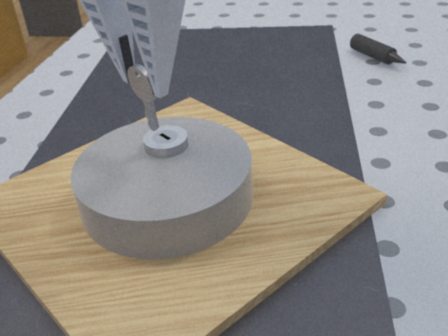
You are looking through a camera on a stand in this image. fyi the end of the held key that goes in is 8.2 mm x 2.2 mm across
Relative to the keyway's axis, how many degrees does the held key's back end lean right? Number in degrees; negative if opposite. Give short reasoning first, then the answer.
Leading end at (154, 129)
30 mm back along its center line: (142, 81)
If it were straight, that would be at (145, 79)
The difference has a component of 4.2 px left
At about 1.99 px/mm, that's 4.2 / 1.99 = 2.1 mm
Its back end leans asin(2.1 / 30) = 4° that way, so its leading end points right
So: -4
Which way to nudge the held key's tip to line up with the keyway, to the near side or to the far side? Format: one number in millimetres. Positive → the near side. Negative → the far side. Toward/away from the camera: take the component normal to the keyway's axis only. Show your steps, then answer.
Leading end at (154, 129), keyway at (165, 136)
Gap along the axis ≈ 6.5 mm
Pushed straight in, it lands at (155, 140)
Its miss has a component of 2.0 px to the near side
Scale that way ≈ 0.94 px/mm
Offset = 2.0 / 0.94 = 2.1 mm
So: -2.1
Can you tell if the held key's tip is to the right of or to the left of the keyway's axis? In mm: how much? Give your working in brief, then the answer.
Leading end at (154, 129), keyway at (165, 136)
Gap along the axis ≈ 6.5 mm
Pushed straight in, it lands at (155, 140)
Its miss has a component of 9.7 px left
Scale that way ≈ 1.83 px/mm
Offset = 9.7 / 1.83 = 5.3 mm
So: left, 5.3 mm
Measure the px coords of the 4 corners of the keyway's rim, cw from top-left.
(158, 134), (162, 132), (171, 138), (167, 140)
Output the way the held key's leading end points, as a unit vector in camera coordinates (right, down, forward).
[0.12, 0.77, 0.63]
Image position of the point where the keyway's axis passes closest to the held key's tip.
(163, 126)
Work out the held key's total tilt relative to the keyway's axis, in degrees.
5 degrees
